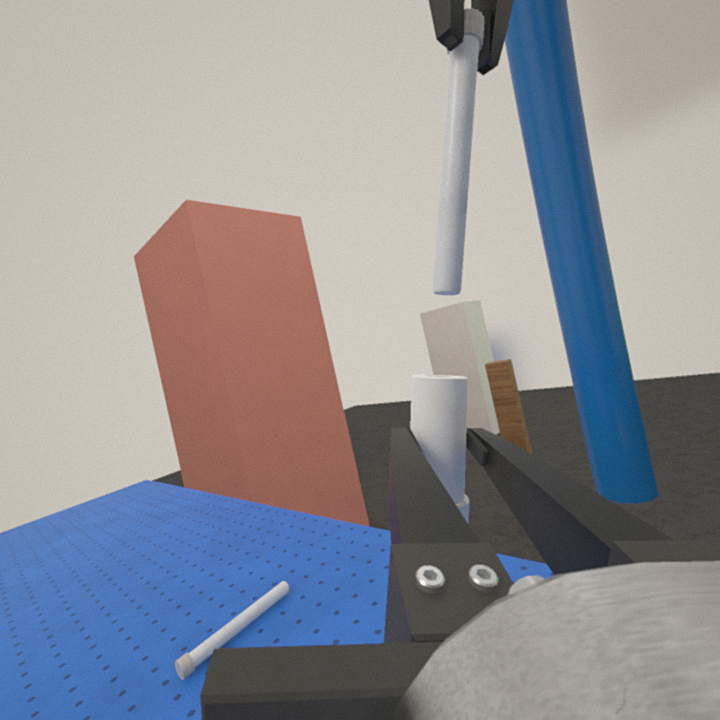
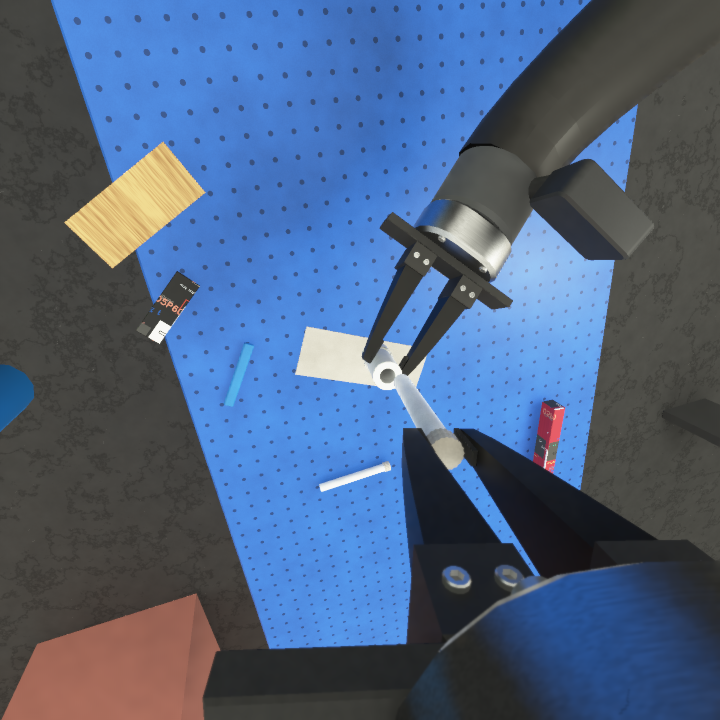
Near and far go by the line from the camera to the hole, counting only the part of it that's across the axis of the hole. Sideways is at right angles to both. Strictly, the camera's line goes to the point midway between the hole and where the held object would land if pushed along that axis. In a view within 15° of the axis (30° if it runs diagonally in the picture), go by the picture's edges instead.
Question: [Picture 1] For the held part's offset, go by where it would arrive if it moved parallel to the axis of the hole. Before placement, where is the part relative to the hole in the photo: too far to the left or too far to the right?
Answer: It's too far to the right.

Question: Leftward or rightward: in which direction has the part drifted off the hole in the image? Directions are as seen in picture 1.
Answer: Rightward

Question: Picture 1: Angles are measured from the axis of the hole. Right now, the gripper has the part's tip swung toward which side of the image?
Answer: Left

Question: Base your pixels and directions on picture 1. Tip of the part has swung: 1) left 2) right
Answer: 1

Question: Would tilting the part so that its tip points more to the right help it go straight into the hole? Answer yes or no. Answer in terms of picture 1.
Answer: yes

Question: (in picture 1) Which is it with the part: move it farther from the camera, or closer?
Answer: Move it farther from the camera, 5.4 mm.

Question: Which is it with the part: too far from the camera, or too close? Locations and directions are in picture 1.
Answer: Too close to the camera, 5.4 mm.
